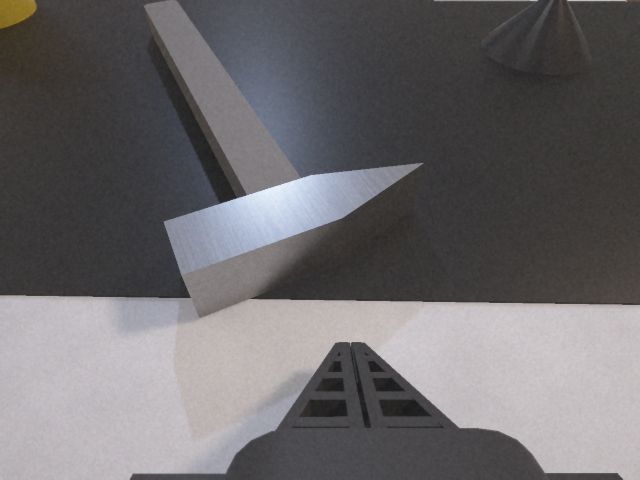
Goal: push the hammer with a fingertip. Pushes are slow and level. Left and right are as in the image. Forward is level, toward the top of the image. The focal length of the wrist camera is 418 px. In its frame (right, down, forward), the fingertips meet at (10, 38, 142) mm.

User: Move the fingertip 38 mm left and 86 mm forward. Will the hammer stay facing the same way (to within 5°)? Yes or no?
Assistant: Yes
